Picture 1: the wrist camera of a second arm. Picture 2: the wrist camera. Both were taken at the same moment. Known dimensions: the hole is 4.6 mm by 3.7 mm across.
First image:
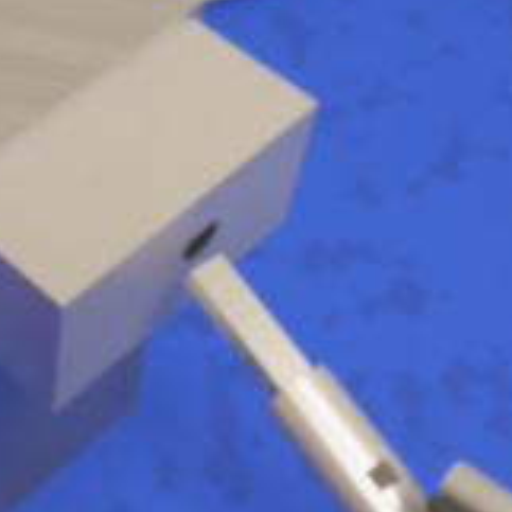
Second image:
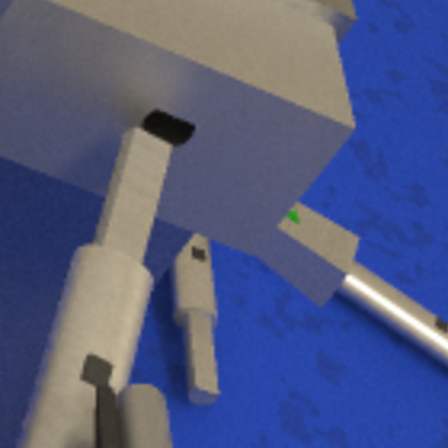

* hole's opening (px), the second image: (168, 127)

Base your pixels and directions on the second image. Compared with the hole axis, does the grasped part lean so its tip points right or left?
right
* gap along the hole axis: 2 mm
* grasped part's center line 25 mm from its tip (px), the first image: (378, 495)

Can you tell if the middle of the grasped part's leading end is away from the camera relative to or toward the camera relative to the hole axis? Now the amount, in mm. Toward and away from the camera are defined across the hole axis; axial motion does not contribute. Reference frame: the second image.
0 mm

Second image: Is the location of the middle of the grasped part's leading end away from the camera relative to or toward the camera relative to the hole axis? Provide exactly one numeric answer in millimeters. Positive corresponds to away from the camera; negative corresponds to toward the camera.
0
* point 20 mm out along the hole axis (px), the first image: (376, 378)

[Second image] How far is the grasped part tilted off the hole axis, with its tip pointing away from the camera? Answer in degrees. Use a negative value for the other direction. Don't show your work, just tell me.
-10

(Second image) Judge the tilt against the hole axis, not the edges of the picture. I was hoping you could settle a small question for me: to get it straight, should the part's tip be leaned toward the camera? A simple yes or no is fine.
No
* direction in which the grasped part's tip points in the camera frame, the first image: [-0.55, -0.78, 0.30]
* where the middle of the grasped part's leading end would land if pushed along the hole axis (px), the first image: (186, 256)
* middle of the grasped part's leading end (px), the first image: (201, 267)
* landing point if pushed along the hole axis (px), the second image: (147, 128)
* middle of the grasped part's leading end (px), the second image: (147, 142)

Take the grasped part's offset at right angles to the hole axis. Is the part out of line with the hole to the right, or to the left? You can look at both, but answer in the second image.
left

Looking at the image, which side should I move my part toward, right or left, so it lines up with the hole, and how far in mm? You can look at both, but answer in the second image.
Right, 2 mm
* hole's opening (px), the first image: (199, 240)
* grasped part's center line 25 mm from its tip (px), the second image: (78, 398)
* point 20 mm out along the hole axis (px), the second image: (175, 300)

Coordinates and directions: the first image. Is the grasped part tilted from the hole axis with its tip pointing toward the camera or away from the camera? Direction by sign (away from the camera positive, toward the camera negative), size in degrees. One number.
-9

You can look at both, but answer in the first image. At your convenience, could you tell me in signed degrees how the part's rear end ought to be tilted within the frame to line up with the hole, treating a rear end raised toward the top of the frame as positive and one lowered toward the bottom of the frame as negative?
+14°

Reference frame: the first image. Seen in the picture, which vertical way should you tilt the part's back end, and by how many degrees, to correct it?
Up, 14°

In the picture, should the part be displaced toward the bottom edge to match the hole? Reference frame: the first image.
No

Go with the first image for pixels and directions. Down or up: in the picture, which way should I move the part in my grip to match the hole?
up
